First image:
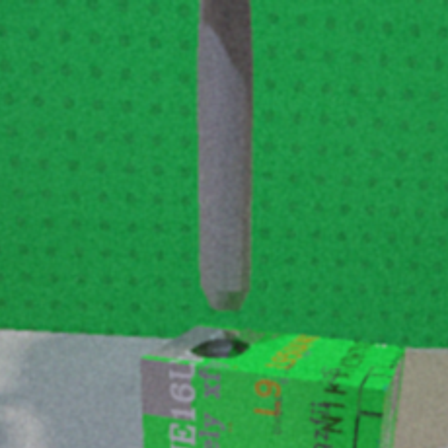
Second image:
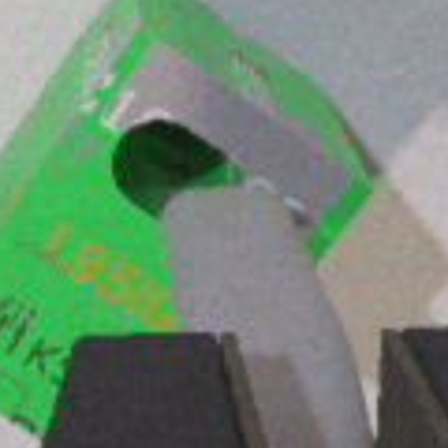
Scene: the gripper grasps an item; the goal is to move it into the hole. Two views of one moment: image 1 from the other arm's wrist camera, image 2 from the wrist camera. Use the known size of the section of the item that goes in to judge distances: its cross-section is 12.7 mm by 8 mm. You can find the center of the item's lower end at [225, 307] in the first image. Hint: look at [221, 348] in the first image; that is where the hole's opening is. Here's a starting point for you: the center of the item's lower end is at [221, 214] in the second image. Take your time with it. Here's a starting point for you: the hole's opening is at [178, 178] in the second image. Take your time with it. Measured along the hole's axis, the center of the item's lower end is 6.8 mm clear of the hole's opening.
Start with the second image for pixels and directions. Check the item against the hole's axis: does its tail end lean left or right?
Right
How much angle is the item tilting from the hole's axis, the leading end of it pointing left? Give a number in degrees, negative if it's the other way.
+2
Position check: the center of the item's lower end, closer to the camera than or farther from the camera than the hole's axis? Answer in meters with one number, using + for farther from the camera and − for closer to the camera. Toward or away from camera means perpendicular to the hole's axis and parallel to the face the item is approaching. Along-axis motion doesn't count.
+0.0024
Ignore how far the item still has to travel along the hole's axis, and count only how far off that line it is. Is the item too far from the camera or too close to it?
Too far from the camera, by 2.4 mm.
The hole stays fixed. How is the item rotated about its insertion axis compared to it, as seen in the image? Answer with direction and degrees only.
counterclockwise 36 degrees
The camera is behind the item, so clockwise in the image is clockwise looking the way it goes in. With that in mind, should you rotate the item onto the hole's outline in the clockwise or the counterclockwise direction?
Rotate it in the clockwise direction.
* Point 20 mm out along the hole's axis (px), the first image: [222, 236]
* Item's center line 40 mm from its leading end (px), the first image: [224, 63]
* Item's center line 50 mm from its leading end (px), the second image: [291, 432]
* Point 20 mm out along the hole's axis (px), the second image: [185, 241]
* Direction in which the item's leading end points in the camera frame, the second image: [-0.01, -0.35, 0.94]
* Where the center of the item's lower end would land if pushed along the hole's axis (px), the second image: [217, 194]
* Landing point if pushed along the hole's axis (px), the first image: [224, 342]
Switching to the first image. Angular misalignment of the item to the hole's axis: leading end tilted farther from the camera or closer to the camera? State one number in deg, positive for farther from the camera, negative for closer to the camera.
-2
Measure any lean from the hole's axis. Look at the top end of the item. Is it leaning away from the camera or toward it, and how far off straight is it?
Away from the camera, 2 degrees
